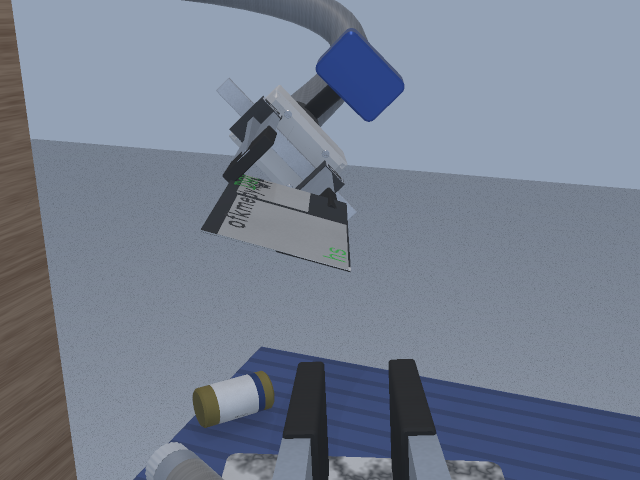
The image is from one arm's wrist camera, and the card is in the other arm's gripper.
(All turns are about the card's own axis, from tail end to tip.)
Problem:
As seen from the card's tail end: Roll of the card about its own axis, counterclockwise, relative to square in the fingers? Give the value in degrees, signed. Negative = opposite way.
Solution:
-31
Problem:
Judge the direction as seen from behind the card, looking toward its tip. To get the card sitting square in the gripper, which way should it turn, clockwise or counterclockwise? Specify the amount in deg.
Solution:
Counterclockwise, 31°
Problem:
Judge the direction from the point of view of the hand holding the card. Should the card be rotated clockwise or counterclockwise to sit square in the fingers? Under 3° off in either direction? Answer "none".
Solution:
Counterclockwise
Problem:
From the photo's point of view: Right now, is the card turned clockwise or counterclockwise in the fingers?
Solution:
Counterclockwise
